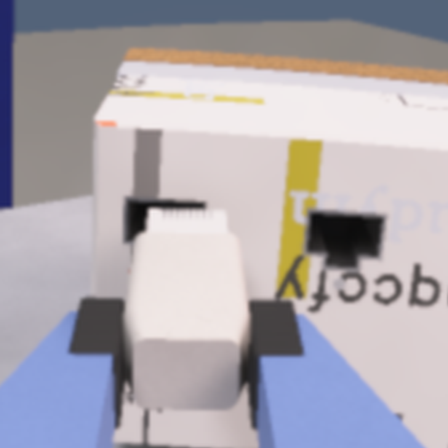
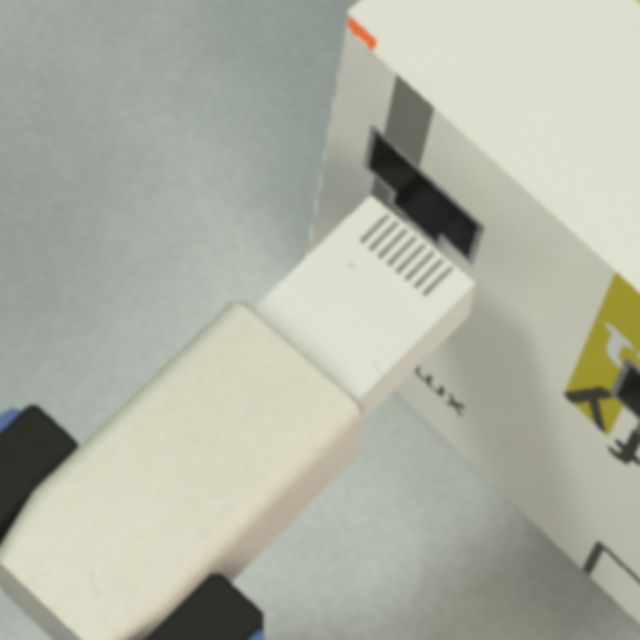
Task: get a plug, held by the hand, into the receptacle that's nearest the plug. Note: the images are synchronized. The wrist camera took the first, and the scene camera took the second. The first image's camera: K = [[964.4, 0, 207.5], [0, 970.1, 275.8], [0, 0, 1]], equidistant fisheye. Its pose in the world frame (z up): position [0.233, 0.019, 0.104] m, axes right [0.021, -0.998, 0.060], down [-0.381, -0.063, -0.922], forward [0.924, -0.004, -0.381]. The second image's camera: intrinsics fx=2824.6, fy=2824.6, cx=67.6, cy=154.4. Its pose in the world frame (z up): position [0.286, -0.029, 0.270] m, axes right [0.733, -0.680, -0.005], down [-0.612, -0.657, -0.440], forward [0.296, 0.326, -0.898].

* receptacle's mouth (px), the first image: (163, 222)
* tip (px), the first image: (187, 229)
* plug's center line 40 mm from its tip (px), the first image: (186, 356)
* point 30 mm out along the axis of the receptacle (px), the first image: (149, 299)
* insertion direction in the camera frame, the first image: [0.02, -0.38, 0.92]
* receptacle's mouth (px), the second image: (422, 195)
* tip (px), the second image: (422, 253)
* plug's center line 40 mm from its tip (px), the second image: (86, 583)
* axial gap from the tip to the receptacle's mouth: 4 mm
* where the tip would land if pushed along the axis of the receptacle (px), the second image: (456, 222)
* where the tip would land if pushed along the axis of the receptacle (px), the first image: (188, 220)
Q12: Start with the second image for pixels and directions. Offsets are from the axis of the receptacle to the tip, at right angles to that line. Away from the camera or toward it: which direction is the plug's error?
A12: Toward the camera.
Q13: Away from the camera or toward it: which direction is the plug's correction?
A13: Away from the camera.
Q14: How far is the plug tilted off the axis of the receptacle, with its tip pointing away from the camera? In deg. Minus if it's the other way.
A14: -1
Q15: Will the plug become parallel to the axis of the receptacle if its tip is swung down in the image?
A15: yes
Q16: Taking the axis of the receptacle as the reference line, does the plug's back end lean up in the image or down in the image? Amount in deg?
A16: down, 3 deg
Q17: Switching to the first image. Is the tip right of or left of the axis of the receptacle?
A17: right
